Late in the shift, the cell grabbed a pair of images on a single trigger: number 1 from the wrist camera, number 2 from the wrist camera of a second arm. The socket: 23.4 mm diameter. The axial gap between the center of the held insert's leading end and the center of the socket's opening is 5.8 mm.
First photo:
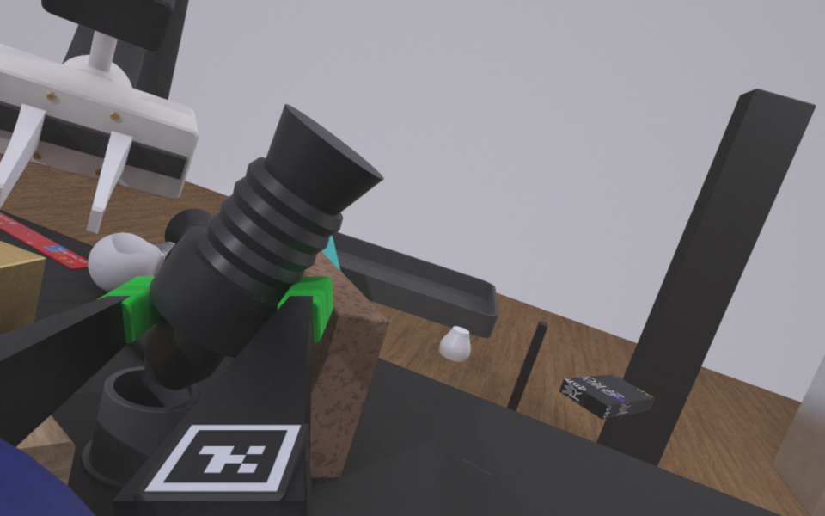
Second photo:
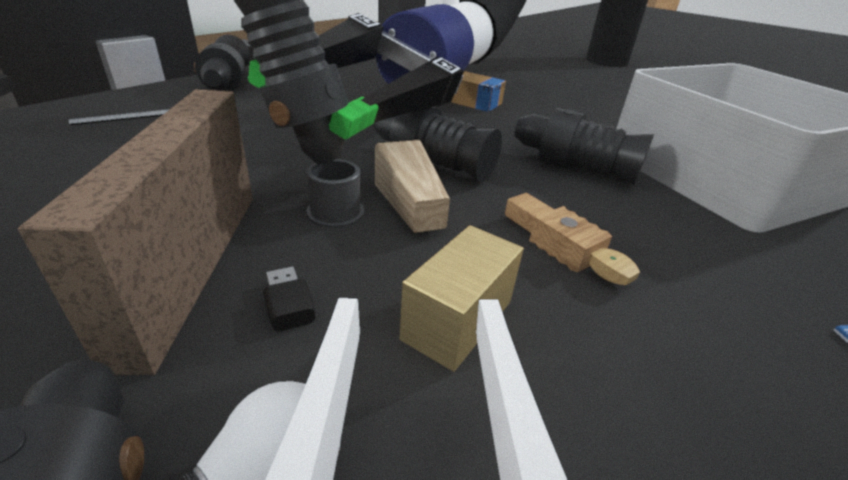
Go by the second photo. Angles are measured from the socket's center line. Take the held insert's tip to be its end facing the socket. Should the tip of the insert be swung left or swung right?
It should be swung left.
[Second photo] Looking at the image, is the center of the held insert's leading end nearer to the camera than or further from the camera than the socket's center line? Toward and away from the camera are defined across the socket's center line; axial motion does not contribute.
Further
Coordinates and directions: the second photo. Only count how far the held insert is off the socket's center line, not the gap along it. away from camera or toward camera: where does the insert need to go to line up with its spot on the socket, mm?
toward camera, 1.8 mm
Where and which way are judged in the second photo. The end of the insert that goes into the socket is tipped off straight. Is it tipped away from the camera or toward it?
toward
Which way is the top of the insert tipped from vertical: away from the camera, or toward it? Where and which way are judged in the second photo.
away
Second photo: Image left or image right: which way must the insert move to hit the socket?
Image right
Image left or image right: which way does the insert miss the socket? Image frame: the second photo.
Image left
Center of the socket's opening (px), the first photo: (154, 387)
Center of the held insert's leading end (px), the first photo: (166, 373)
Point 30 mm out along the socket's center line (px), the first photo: (174, 300)
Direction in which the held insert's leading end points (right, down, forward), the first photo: [-0.61, 0.78, 0.15]
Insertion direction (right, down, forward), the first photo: [-0.30, 0.93, 0.20]
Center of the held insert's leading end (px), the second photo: (328, 158)
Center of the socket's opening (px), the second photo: (333, 170)
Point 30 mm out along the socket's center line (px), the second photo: (330, 115)
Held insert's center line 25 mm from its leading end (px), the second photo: (311, 112)
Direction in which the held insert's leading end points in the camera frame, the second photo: [0.26, 0.86, 0.45]
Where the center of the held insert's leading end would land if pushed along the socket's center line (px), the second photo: (329, 168)
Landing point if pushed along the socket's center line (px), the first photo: (162, 390)
